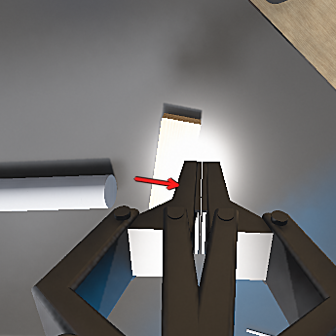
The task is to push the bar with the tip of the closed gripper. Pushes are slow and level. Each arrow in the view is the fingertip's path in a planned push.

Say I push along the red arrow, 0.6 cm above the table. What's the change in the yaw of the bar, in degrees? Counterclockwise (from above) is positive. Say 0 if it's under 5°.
31
